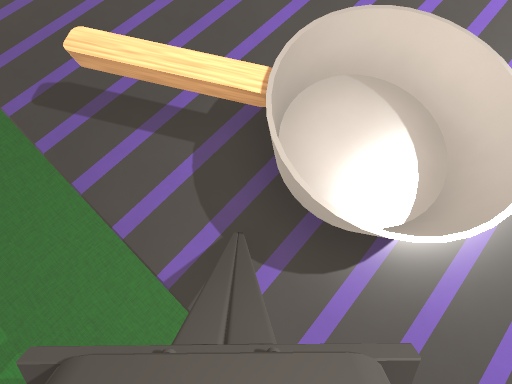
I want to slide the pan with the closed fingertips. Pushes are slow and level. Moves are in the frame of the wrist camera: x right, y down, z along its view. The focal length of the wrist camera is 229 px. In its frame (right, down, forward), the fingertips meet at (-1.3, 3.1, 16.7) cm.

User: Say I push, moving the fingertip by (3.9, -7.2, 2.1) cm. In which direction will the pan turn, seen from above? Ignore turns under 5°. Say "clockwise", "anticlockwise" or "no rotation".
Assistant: clockwise

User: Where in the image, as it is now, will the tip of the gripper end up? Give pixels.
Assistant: (288, 141)

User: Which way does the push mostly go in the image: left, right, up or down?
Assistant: up

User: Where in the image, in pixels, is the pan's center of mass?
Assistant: (360, 131)
